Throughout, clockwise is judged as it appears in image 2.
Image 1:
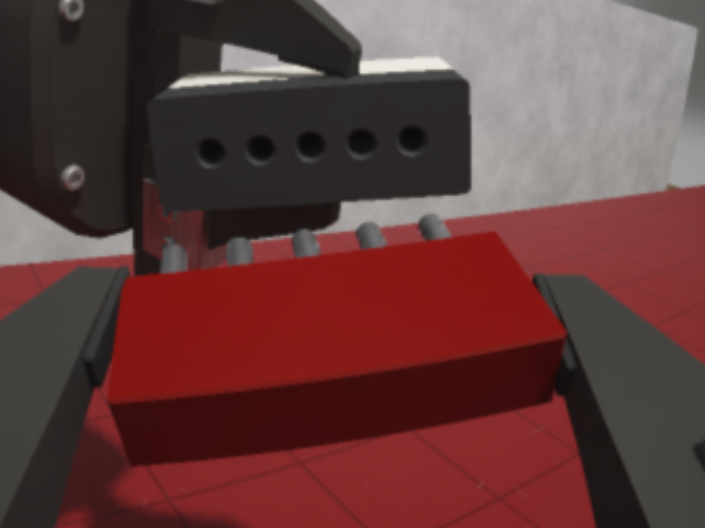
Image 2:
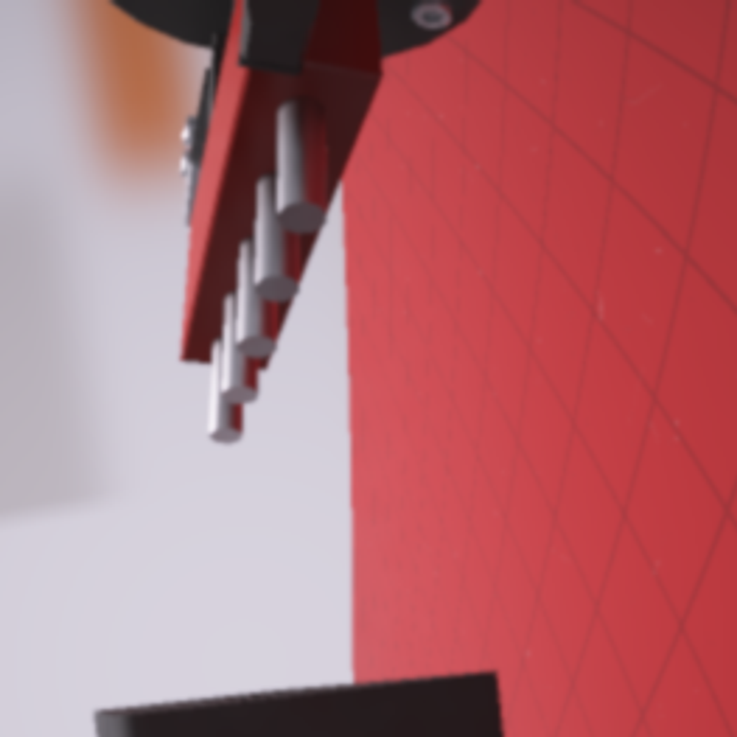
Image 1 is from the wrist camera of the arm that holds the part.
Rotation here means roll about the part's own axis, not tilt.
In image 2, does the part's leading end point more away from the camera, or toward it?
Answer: toward
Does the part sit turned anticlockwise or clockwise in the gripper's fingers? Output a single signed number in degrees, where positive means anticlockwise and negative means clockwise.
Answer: -3.4
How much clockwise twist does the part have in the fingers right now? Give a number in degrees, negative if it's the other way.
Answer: +3.4
